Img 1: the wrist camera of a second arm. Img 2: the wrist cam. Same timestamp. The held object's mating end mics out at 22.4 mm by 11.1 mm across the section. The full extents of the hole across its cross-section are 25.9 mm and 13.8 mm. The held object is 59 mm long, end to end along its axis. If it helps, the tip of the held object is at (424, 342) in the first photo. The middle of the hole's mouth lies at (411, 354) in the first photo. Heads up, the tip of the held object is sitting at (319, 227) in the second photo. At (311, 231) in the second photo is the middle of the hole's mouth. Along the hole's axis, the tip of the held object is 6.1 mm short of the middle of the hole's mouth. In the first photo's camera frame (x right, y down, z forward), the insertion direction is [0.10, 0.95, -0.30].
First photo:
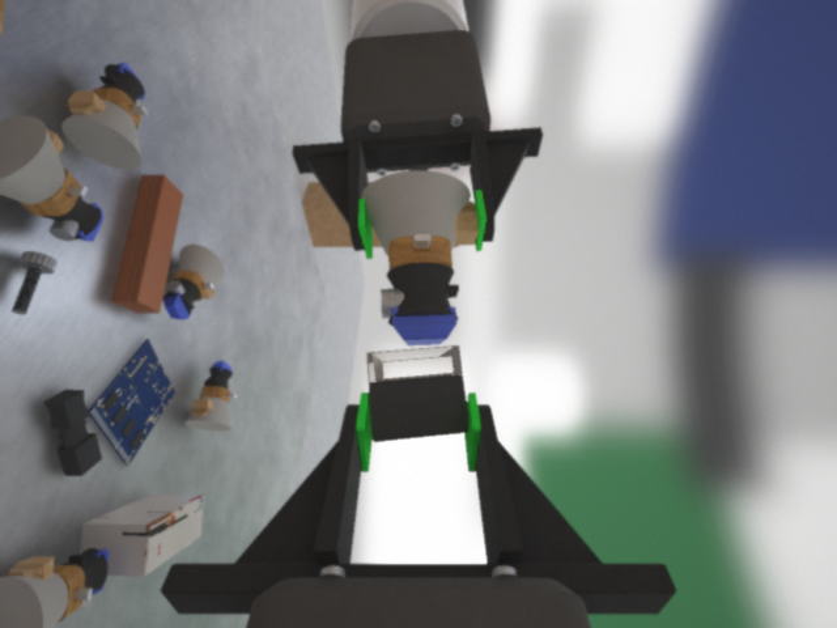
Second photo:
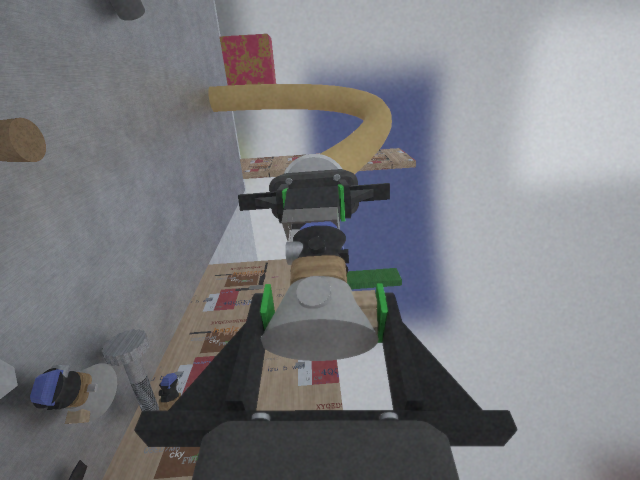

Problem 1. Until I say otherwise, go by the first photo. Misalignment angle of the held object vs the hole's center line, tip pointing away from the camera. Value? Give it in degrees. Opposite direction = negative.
-1.6
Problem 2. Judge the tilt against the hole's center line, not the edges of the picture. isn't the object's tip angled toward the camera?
yes
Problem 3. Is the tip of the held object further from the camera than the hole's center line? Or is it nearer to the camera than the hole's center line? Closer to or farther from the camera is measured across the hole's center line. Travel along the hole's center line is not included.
Further
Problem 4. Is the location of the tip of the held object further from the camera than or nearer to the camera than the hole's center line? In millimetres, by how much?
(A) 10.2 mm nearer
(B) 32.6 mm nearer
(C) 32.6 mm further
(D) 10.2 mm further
D
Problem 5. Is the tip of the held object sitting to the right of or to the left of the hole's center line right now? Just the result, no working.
Right
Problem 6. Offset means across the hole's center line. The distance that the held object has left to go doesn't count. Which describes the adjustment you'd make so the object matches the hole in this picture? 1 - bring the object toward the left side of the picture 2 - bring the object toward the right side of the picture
1
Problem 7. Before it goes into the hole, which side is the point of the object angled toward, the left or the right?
It's angled toward the left.
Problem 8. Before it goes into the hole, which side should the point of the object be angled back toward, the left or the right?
It should be angled back toward the right.
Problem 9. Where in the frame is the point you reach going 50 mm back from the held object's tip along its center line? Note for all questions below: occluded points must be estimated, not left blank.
(417, 219)
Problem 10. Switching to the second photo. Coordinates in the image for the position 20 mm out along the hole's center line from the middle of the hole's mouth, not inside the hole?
(309, 262)
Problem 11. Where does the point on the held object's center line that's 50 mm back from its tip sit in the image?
(319, 320)
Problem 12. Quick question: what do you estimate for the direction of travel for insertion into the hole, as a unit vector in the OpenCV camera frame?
[0.04, -0.77, 0.64]
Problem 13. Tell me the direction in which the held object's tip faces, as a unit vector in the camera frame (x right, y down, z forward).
[0.00, -0.75, 0.66]
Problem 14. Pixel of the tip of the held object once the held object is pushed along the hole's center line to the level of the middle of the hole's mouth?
(320, 218)
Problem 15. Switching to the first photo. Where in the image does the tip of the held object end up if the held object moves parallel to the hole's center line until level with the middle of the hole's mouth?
(426, 359)
